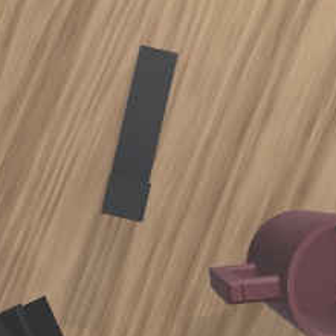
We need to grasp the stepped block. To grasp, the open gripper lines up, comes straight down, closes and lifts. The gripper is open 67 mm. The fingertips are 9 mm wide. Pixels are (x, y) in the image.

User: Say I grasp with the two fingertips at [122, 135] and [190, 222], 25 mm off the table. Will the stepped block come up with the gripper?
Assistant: No
